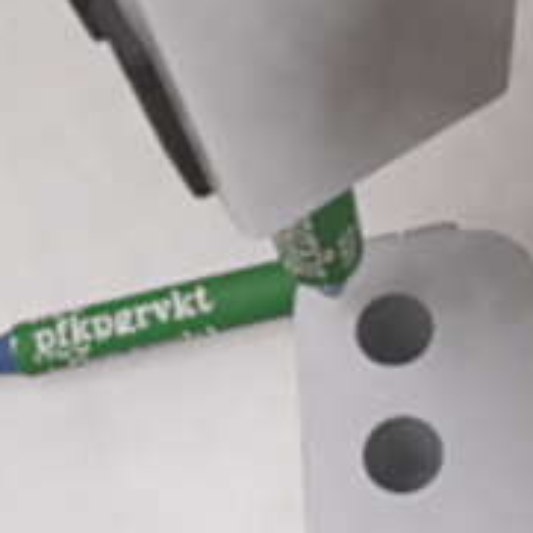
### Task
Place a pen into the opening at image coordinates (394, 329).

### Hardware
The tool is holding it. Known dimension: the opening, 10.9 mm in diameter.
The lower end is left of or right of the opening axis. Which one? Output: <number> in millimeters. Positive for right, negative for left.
-6.0
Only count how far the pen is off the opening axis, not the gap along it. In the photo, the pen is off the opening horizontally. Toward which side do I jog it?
The right side
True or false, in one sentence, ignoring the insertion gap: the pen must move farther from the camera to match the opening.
False, it must not move farther from the camera.
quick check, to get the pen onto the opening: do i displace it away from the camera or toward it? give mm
toward the camera, 5.3 mm
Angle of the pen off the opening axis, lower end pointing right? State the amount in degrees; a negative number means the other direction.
-2
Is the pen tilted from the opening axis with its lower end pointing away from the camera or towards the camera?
Away
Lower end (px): (335, 299)
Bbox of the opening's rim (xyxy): [355, 292, 433, 367]
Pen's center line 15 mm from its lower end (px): (325, 264)
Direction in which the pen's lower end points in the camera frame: [0.06, 0.21, 0.98]
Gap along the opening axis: 4.7 mm
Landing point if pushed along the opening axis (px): (340, 311)
